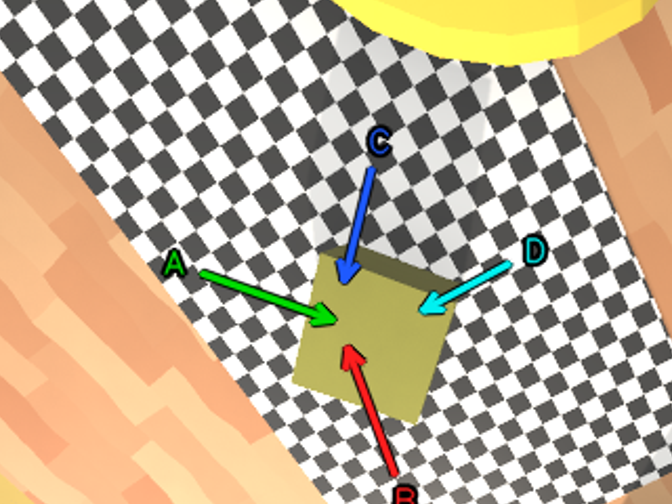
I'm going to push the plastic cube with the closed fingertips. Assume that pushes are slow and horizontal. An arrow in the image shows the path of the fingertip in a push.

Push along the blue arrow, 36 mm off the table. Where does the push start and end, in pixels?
From [371, 169] to [344, 279]

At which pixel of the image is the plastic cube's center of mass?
[382, 330]

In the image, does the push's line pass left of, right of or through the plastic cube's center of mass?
Left of it

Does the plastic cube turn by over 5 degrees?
Yes
